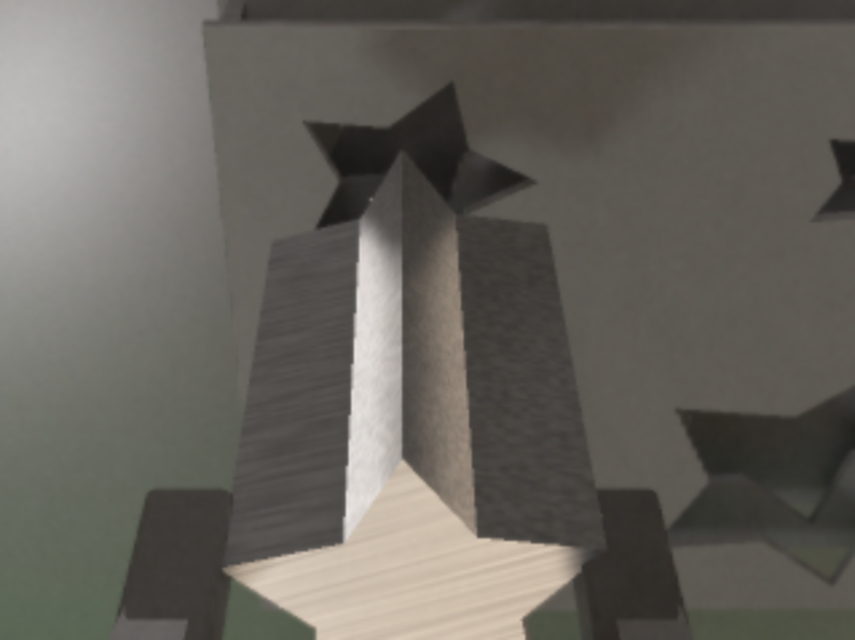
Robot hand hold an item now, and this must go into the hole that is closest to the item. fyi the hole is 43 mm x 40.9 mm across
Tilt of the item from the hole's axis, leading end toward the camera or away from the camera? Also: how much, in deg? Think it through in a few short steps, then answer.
If it were straight, the item would be seen about 43° from end-on
It's seen about 40° from end-on
Its back end leans 43 - 40 = 3° toward the camera, so its leading end points away from the camera
=> Away, 3 degrees

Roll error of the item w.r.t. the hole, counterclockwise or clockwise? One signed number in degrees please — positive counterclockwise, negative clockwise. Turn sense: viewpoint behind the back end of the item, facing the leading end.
22

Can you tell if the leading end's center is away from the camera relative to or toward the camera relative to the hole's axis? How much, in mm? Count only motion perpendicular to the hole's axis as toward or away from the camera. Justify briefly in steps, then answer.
Leading end at (412, 267), hole at (410, 182)
Gap along the axis ≈ 24.7 mm
Pushed straight in, it lands at (410, 166)
Its miss has a component of 15.6 px toward the camera
Scale that way ≈ 4.53 px/mm
Offset = 15.6 / 4.53 = 3.4 mm
=> Toward, 3.4 mm
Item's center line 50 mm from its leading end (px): (415, 553)
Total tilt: 4 degrees
